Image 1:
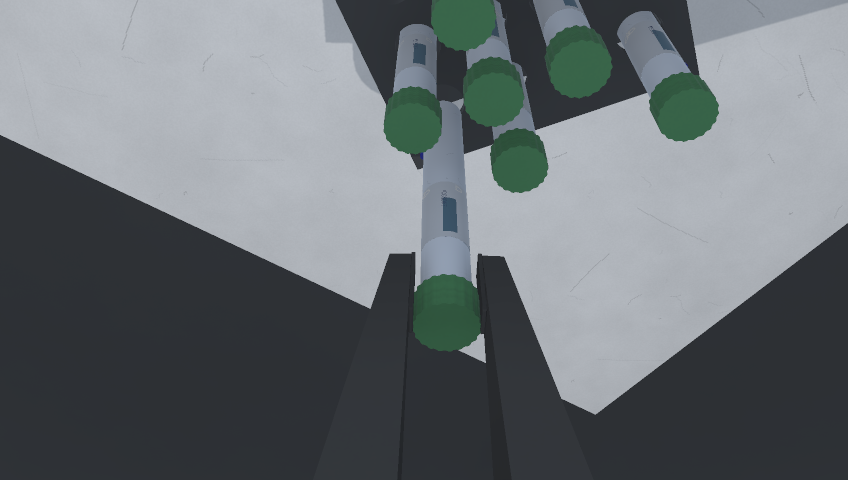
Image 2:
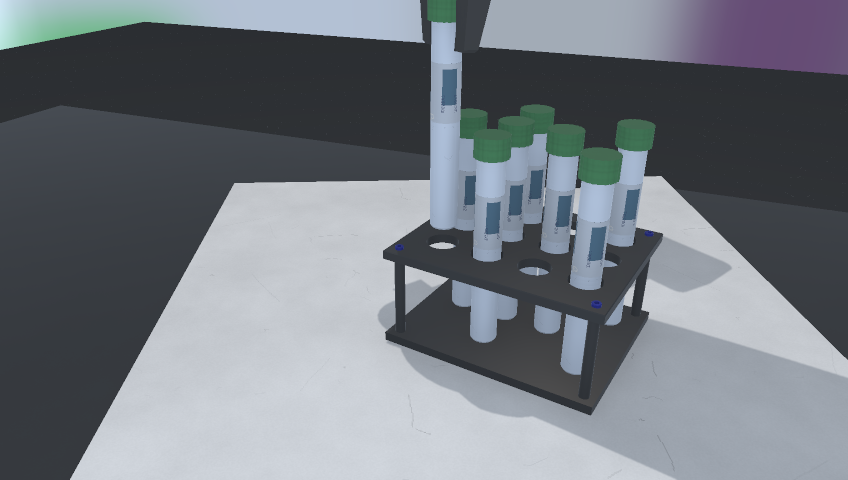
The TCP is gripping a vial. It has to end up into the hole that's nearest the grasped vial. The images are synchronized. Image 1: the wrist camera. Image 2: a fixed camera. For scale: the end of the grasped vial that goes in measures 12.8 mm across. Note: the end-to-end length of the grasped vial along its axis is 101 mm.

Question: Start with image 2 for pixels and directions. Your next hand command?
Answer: It's lined up and straight, so push it straight in.
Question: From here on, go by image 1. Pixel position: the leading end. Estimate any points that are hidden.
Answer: (442, 116)
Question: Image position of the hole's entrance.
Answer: (442, 104)
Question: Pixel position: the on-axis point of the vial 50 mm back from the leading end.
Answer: (444, 199)
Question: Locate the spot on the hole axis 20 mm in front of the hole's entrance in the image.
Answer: (443, 132)
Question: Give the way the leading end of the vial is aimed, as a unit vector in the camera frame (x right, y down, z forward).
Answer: [0.01, -0.62, 0.78]
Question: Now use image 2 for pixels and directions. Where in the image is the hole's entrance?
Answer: (442, 241)
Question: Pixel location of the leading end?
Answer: (443, 224)
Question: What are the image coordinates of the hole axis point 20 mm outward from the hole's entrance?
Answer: (443, 202)
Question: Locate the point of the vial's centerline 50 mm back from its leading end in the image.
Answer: (445, 119)
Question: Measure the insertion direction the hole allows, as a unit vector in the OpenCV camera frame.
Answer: [0.00, 0.89, 0.45]
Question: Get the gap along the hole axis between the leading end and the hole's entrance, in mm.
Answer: 9 mm
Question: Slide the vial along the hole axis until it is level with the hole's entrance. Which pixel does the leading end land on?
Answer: (443, 241)
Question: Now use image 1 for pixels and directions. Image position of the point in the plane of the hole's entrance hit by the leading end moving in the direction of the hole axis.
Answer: (442, 104)
